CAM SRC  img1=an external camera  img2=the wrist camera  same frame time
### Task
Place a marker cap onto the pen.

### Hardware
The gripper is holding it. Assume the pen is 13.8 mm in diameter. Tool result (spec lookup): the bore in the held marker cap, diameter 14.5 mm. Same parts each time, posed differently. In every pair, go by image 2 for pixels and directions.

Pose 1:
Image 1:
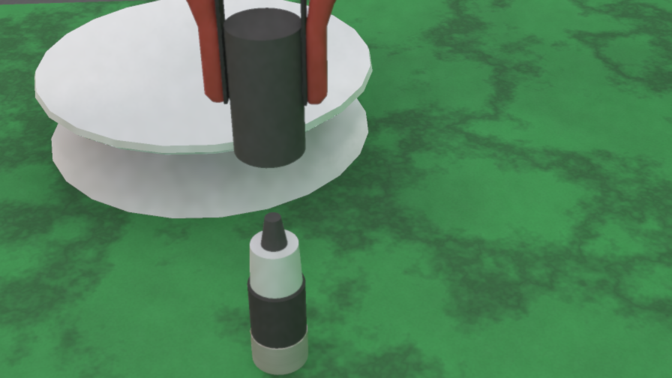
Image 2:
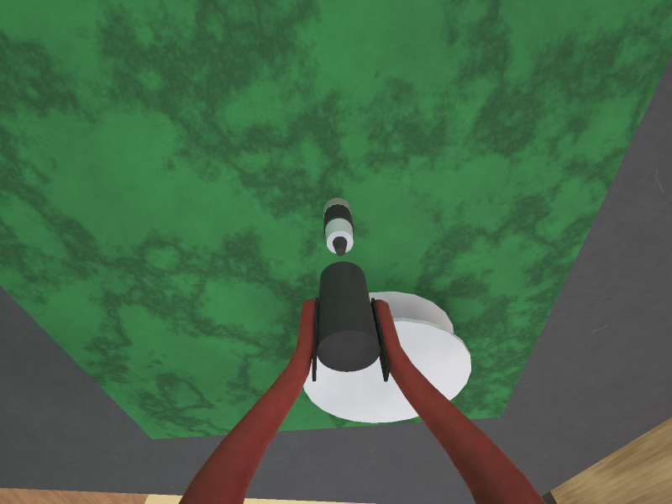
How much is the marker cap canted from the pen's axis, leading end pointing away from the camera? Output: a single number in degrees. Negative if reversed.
0
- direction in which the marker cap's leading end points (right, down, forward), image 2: [-0.01, -0.52, 0.85]

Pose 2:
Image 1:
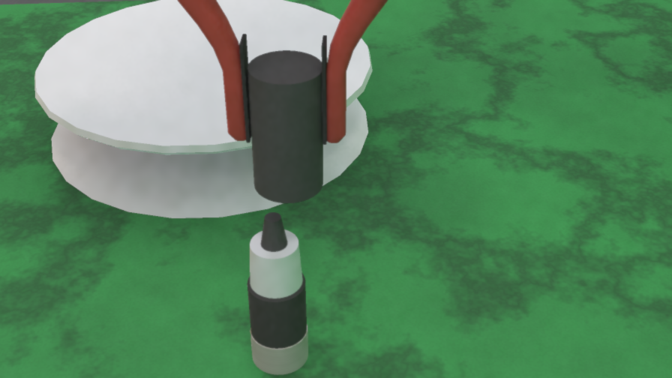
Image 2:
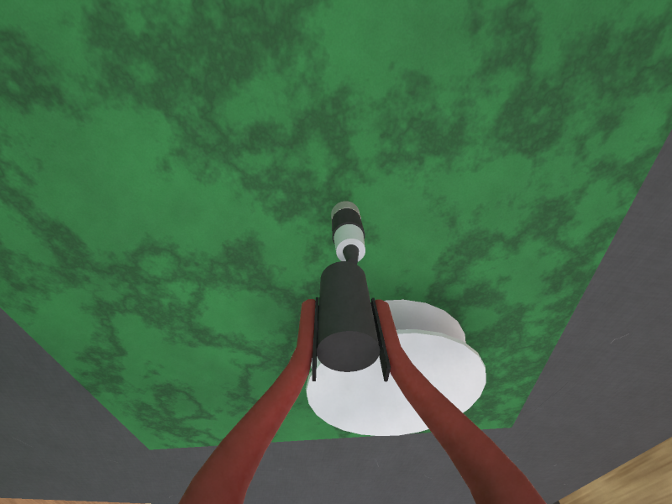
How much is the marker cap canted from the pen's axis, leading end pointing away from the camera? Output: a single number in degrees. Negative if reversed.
0
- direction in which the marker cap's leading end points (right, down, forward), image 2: [0.00, -0.53, 0.85]

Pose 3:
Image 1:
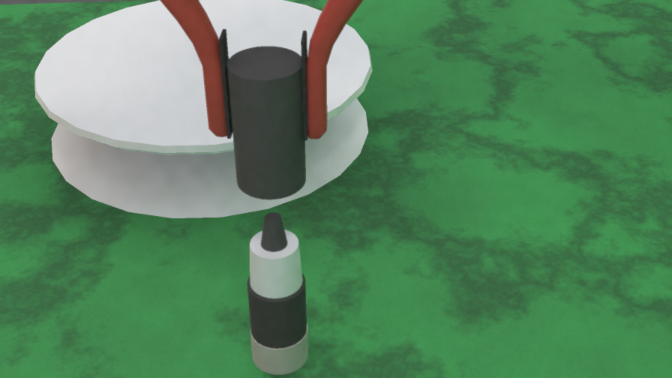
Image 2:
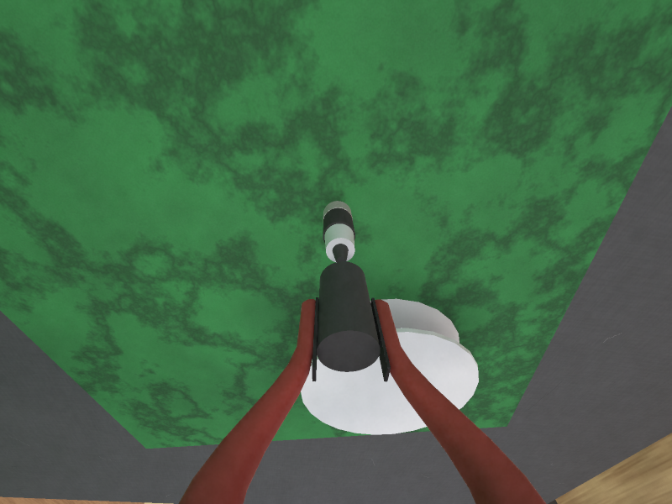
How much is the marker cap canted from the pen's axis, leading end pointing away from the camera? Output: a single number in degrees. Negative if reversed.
0
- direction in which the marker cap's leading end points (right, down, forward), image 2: [-0.01, -0.52, 0.85]

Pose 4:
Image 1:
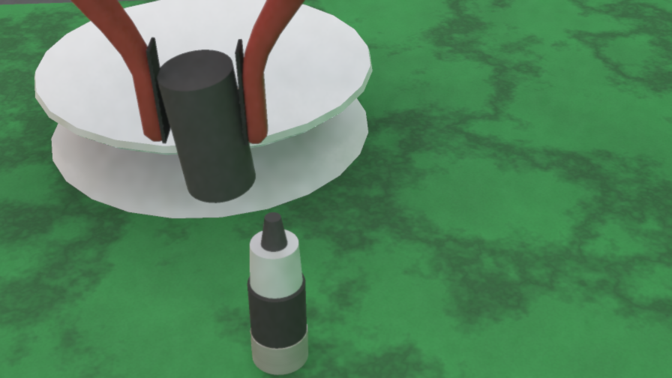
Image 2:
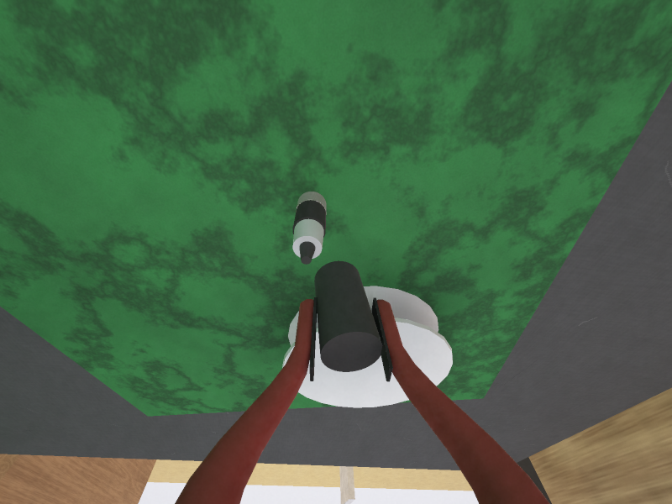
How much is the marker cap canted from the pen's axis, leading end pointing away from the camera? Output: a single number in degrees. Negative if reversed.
+5
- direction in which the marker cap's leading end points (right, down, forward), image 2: [-0.10, -0.54, 0.84]
